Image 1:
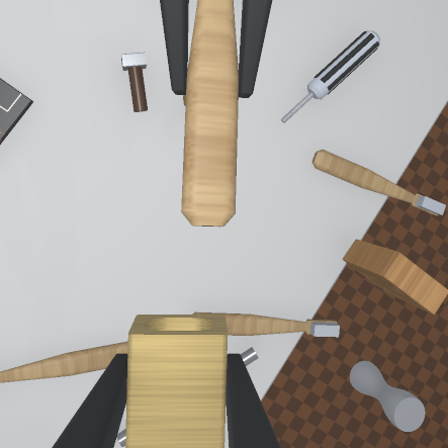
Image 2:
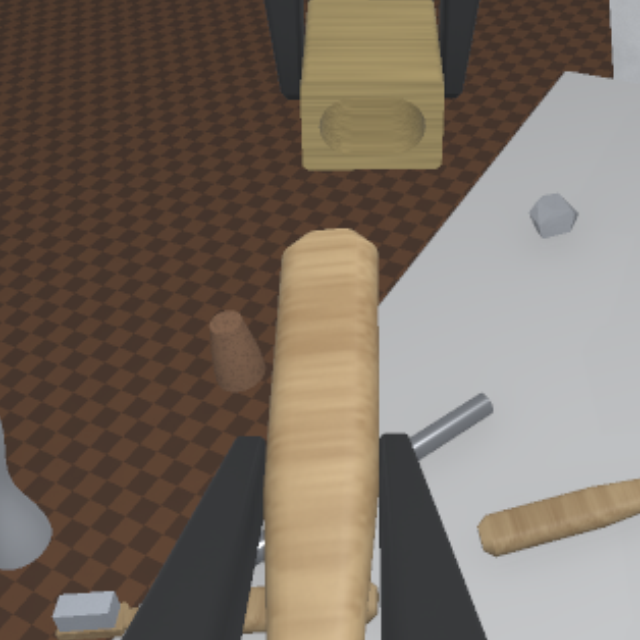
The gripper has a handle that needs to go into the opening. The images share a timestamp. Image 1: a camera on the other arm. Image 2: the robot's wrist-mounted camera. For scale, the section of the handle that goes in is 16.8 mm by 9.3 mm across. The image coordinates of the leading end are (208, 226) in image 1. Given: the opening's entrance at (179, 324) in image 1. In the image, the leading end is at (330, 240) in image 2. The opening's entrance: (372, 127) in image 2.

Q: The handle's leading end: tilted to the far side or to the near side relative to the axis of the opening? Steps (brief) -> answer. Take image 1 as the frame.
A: If it were straight, the handle would be seen about 84° from end-on
It's seen about 93° from end-on
Its rear end leans 93 - 84 = 9° to the far side, so its leading end points to the near side
Answer: Near side
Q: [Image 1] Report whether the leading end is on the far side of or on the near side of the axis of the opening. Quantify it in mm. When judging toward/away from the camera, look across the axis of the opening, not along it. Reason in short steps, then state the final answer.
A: Image 1: leading end at (208, 226), opening at (179, 324)
Image 2: leading end at (330, 240), opening at (372, 127)
Let g be the gap along the axis, d the offset away from image 1's camera, and s the offset to the right in image 1
s ≈ 7.7 mm
In image 1 it looks 29.0 mm out along the axis: 0.96 g + 0.28 d - 0.01 s = 29.0
In image 2 it looks 19.8 mm out along the axis: 0.55 g + 0.84 d = 19.8
Solving: g = 28.9 mm, d = 4.6 mm
Answer: Far side, 4.6 mm
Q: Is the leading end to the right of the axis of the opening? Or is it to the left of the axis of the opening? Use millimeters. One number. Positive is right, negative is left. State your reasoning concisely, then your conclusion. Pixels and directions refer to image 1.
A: Leading end at (208, 226), opening at (179, 324)
Gap along the axis ≈ 28.8 mm
Pushed straight in, it lands at (205, 319)
Its miss has a component of 25.5 px right
Scale that way ≈ 3.32 px/mm
Offset = 25.5 / 3.32 = 7.7 mm
Answer: 7.7
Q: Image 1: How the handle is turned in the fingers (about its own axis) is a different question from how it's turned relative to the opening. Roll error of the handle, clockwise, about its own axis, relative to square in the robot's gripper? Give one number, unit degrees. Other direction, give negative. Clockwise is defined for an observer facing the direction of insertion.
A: -8
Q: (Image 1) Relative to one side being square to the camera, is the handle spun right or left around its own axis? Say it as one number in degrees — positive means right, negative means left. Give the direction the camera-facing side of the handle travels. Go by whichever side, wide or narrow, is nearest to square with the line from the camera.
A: 8
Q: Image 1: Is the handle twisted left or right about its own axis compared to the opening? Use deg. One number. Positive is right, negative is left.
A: 8
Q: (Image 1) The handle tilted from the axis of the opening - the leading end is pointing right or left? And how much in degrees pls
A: Left, 1°
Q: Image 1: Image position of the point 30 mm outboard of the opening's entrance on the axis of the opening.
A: (182, 223)
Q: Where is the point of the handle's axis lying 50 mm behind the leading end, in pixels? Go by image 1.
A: (213, 69)
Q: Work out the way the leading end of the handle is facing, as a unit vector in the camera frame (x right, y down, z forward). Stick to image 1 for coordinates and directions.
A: [-0.02, 0.99, -0.15]
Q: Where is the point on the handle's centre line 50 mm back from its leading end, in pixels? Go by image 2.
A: (320, 507)
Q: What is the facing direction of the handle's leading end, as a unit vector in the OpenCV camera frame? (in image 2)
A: [-0.05, -0.63, 0.78]
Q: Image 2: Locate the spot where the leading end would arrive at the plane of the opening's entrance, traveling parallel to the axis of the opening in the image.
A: (334, 147)
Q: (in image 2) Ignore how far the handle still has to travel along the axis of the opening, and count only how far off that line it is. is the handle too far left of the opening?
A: yes
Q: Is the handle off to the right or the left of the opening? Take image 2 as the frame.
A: It's off to the left.
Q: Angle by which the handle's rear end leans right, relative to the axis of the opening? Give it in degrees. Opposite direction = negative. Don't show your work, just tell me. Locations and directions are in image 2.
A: 0
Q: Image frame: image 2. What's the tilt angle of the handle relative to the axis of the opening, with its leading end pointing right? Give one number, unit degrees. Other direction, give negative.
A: 0
